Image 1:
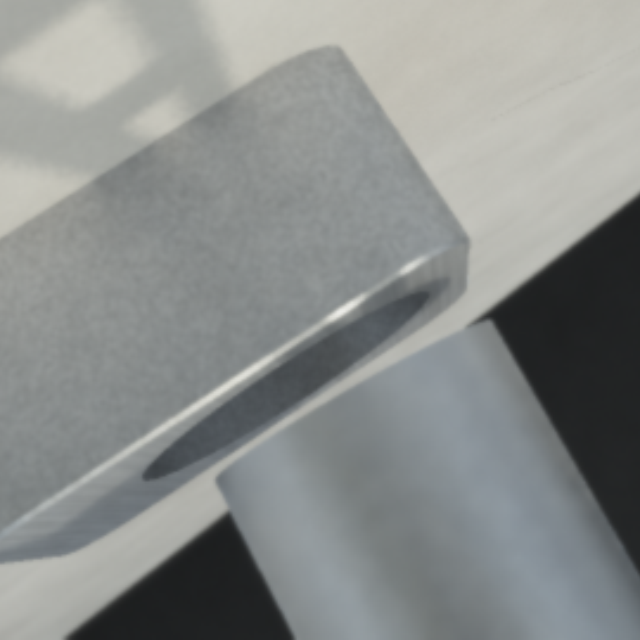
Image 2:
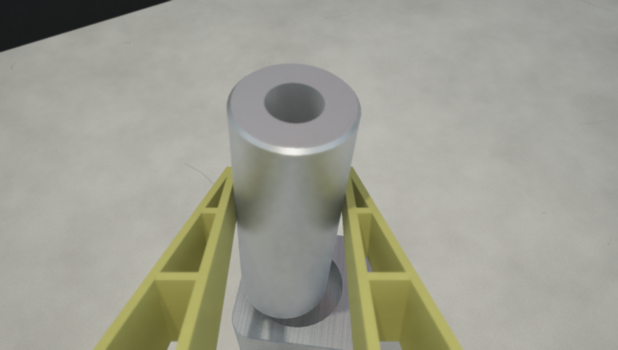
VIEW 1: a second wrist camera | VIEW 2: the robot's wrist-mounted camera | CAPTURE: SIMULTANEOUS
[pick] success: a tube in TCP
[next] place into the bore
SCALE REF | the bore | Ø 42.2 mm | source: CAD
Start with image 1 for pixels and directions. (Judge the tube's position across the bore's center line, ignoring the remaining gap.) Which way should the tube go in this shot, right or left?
It should go left.
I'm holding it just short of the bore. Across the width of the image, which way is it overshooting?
To the right.
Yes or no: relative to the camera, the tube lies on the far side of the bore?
No
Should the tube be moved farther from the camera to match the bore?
Yes
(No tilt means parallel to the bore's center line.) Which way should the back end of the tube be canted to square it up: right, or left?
It should be canted right.
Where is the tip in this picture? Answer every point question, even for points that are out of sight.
[355, 400]
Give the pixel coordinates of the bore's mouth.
[289, 386]
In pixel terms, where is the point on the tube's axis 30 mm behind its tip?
[477, 623]
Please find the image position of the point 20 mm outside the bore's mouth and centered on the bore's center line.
[375, 525]
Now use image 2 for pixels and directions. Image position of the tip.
[284, 277]
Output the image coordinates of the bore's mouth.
[297, 283]
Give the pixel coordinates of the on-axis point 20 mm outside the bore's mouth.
[297, 262]
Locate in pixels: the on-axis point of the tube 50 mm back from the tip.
[288, 214]
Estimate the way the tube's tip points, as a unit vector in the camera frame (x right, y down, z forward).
[-0.06, 0.65, 0.76]
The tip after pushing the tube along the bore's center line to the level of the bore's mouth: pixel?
[285, 283]
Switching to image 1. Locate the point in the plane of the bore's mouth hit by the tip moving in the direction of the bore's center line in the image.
[329, 359]
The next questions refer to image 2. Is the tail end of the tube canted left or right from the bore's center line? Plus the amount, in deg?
Right, 3°
